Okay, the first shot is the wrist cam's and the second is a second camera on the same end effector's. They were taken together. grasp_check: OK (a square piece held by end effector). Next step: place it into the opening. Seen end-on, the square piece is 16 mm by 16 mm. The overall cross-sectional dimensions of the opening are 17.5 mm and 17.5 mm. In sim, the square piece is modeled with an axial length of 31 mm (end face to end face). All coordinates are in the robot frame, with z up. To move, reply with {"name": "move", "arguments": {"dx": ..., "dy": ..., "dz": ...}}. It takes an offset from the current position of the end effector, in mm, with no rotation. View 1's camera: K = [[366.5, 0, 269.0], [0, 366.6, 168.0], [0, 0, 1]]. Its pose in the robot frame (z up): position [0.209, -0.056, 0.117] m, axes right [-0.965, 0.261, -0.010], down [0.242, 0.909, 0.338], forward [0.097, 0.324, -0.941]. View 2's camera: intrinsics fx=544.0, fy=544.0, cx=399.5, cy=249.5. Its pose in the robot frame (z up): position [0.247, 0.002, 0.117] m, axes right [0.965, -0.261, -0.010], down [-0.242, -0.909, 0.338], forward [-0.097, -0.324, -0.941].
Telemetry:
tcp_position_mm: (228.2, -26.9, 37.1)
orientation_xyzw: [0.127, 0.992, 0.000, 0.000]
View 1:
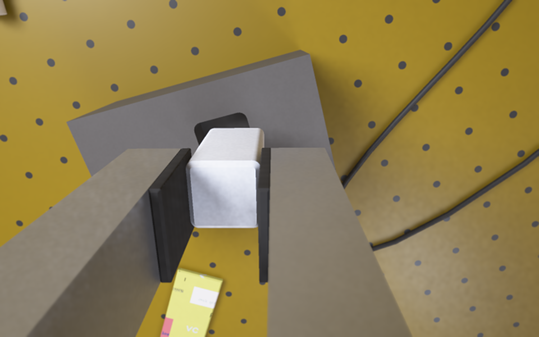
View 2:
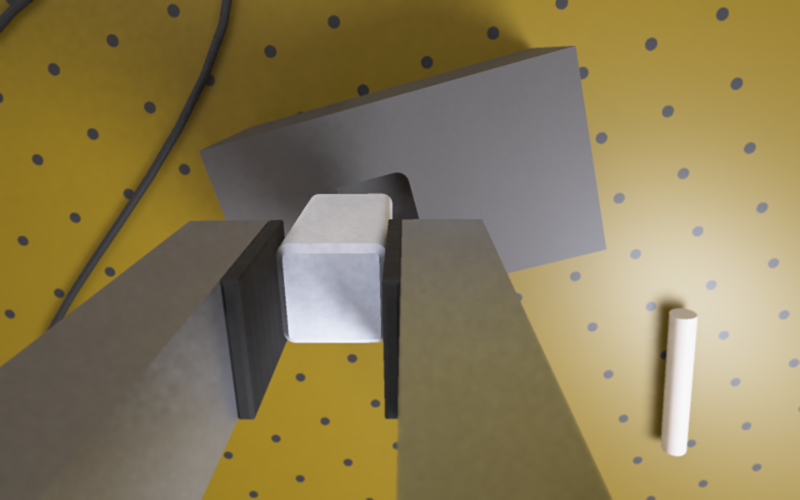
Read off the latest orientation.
[0.127, 0.992, 0.000, 0.000]

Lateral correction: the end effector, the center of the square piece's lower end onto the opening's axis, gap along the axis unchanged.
{"name": "move", "arguments": {"dx": 4.3, "dy": -1.4, "dz": 0.0}}
